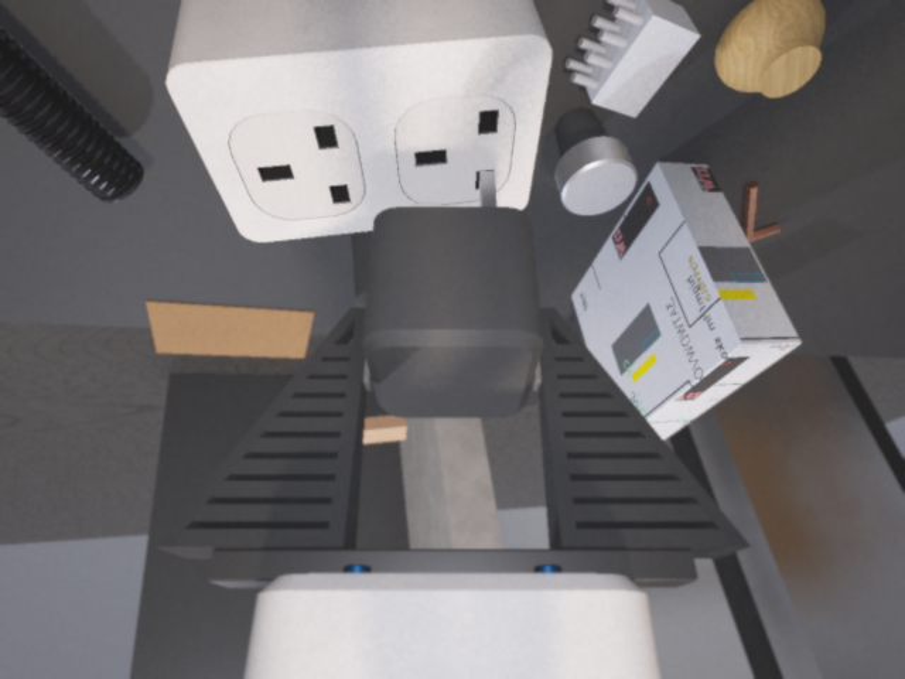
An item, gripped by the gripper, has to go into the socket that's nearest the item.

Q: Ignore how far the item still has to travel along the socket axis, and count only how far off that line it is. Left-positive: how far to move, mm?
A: -4 mm
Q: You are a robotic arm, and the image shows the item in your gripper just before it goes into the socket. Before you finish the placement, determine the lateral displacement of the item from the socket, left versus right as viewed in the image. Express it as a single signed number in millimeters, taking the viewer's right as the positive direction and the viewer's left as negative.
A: -4 mm
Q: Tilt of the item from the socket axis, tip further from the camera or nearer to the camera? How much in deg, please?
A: 1° further
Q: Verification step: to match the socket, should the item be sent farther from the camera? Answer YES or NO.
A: NO
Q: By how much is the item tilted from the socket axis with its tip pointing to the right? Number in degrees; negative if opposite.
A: 8
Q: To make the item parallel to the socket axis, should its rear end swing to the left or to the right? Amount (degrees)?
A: 8° right
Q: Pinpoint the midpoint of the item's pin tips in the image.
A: [452, 207]
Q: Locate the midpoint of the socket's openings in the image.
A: [455, 155]
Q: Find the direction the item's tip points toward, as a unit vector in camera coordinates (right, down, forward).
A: [0.00, -0.86, 0.50]
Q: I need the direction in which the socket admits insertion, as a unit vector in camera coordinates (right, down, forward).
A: [-0.14, -0.86, 0.49]
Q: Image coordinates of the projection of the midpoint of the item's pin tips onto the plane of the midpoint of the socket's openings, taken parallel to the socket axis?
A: [444, 164]
